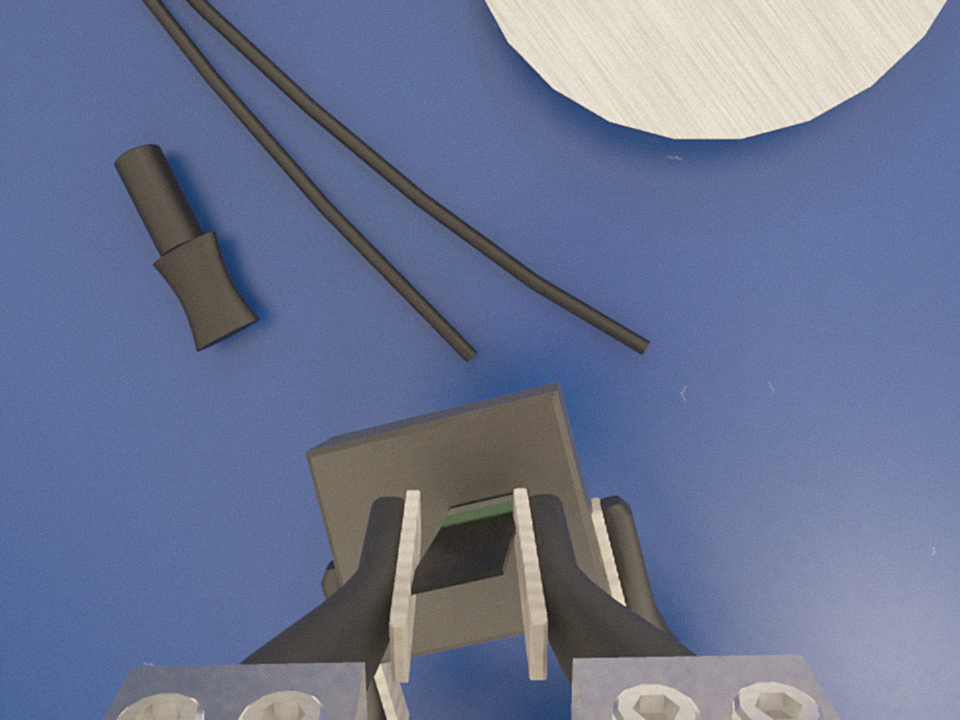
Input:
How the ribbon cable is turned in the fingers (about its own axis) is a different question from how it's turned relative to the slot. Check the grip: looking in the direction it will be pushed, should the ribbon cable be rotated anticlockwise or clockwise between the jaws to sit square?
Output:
It should be rotated clockwise between the jaws.
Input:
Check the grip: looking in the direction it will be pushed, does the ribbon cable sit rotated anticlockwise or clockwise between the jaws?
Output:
It sits rotated anticlockwise between the jaws.
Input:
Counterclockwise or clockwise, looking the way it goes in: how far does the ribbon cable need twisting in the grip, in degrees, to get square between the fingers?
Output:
clockwise, 14 degrees
